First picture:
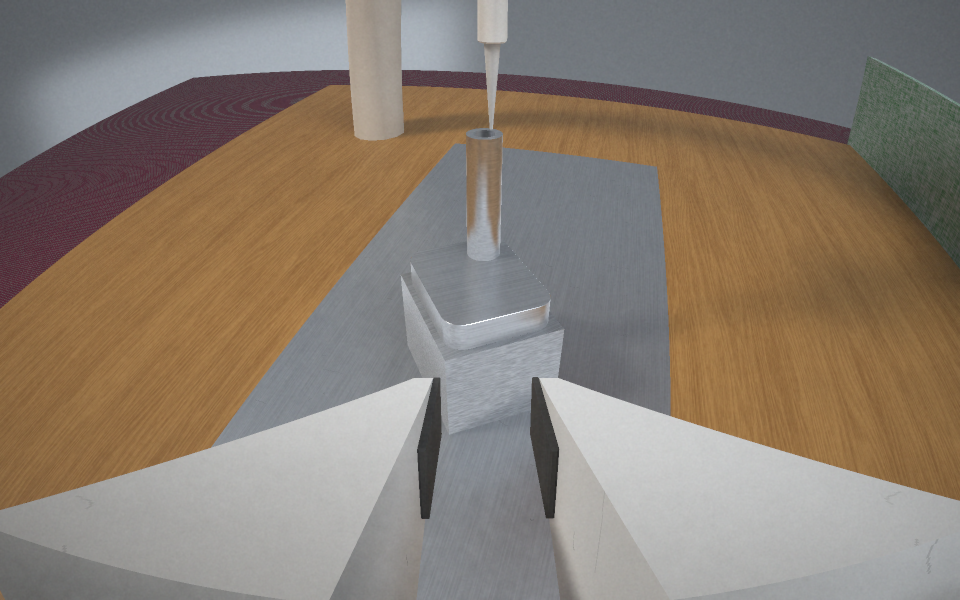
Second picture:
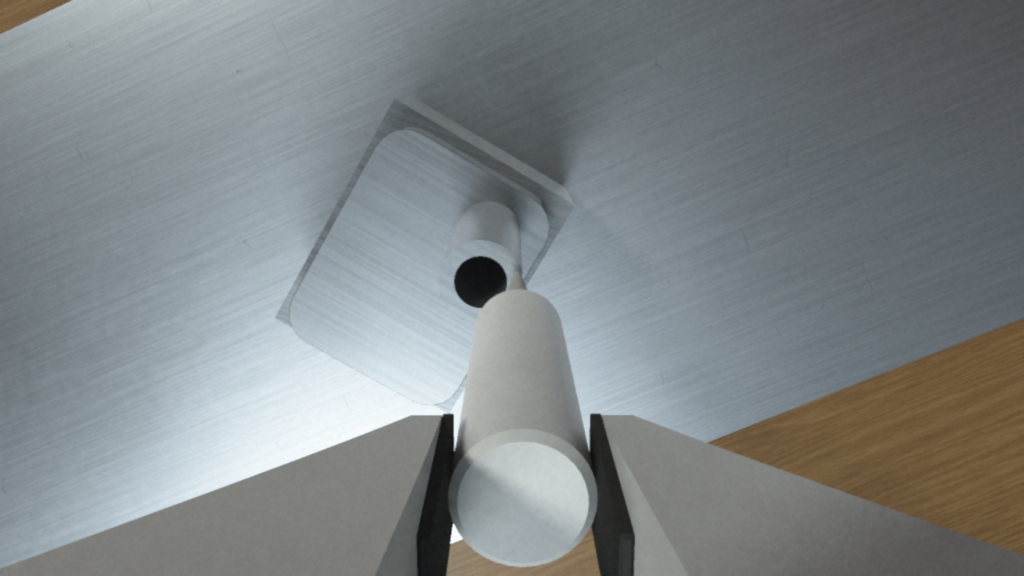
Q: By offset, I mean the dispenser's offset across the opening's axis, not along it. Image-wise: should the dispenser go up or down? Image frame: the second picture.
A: Down
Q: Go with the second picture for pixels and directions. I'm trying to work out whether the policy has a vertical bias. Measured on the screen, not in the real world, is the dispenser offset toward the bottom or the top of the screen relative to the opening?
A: Top
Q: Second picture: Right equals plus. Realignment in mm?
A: -8.5 mm
